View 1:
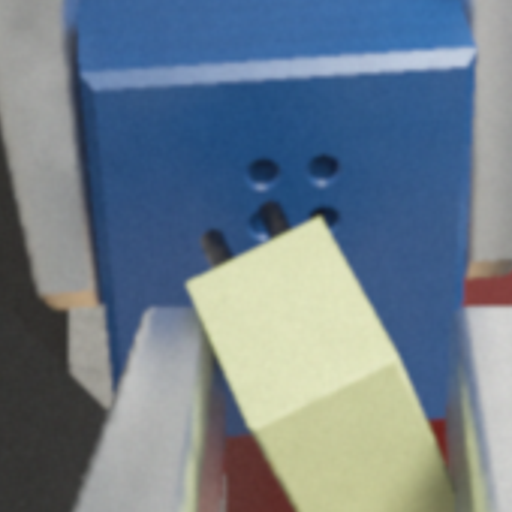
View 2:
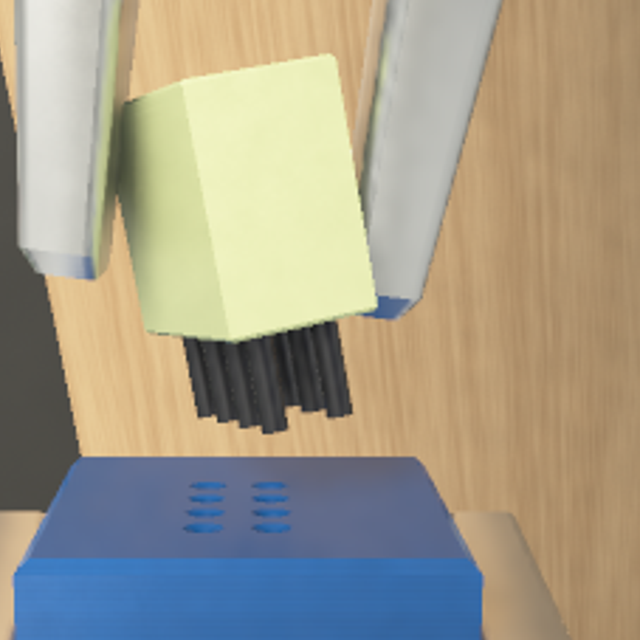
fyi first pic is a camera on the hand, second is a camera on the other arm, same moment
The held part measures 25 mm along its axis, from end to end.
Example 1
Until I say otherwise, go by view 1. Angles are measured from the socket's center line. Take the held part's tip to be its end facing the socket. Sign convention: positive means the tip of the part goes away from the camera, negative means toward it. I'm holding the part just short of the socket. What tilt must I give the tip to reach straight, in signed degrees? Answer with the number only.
2
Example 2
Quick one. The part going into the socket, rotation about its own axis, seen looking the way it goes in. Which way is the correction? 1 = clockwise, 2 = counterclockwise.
1
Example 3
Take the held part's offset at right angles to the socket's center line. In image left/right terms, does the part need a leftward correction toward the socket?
No
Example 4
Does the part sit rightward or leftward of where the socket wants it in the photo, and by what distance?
Leftward, 2.4 mm
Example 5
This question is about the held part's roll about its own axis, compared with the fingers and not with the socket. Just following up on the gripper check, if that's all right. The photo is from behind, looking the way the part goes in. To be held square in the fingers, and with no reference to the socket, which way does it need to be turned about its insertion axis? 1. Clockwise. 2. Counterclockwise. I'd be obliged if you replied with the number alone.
1
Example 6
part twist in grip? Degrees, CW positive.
-20°
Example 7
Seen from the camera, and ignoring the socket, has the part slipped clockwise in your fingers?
No
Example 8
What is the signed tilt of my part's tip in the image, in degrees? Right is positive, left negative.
-10°
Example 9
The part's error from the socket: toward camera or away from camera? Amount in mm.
Toward camera, 1.2 mm.
